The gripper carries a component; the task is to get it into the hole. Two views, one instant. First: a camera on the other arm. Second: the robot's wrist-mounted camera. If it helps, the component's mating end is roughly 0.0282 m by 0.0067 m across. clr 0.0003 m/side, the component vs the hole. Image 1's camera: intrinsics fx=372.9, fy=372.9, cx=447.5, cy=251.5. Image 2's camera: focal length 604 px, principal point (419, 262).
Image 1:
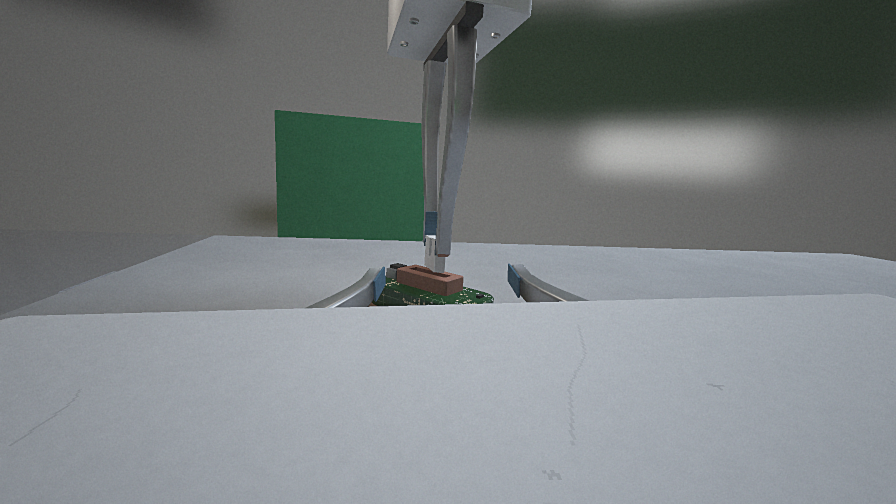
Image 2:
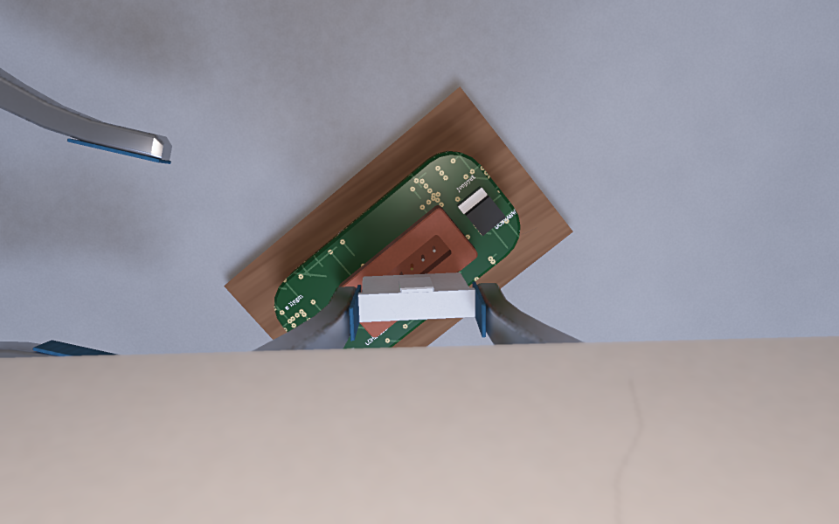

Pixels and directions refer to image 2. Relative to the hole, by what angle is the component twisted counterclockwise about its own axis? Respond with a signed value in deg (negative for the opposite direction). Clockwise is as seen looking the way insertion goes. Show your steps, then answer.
Across its leading end, its midline runs from (362, 287) to (461, 283)
Matched to the hole, that would run from (374, 316) to (450, 254)
So it's rolled about 38° clockwise
So: -38
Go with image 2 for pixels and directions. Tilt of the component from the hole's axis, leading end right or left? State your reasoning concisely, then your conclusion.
Leading end at (412, 285)
10 mm back along its center line: (414, 295)
If it were straight, that would be at (412, 294)
The difference has a component of 2.7 px right
At about 3.7 px/mm, that's 2.7 / 3.7 = 0.7 mm
Its tail end leans asin(0.7 / 10) = 4° that way, so its leading end points left
So: left
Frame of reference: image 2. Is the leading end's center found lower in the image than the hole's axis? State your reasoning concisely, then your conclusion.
Leading end at (412, 285), hole at (406, 274)
Gap along the axis ≈ 1.7 mm
Pushed straight in, it lands at (412, 284)
Its miss has a component of 9.6 px down in the image
Scale that way ≈ 3.37 px/mm
Offset = 9.6 / 3.37 = 2.8 mm
So: yes
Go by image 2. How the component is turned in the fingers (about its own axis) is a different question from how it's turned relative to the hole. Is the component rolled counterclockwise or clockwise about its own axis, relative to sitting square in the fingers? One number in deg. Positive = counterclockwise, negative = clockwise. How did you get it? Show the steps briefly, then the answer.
Across its leading end, its midline runs from (362, 287) to (461, 283)
Square in the fingers, that would run from (362, 287) to (461, 283)
So it's rolled about 0°
So: 0
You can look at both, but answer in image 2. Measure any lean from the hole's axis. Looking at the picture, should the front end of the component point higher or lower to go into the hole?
lower
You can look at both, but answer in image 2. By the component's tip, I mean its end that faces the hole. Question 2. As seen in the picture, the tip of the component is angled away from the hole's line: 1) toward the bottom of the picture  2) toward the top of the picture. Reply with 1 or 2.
2
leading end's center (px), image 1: (433, 268)
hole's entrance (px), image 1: (429, 272)
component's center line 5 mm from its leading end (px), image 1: (434, 260)
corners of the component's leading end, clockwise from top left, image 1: (423, 265), (433, 265), (444, 272), (433, 272)
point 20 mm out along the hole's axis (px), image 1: (431, 240)
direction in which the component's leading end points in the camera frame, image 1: [-0.07, 0.99, 0.11]
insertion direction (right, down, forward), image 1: [-0.06, 0.98, 0.19]
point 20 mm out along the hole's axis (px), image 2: (404, 291)
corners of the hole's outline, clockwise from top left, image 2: (360, 295), (436, 233), (452, 252), (376, 314)
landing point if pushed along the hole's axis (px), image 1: (433, 271)
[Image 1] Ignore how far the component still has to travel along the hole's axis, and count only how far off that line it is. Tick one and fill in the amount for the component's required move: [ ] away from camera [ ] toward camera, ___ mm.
Toward camera, 2.3 mm
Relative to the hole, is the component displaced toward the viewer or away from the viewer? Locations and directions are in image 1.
Away from the viewer
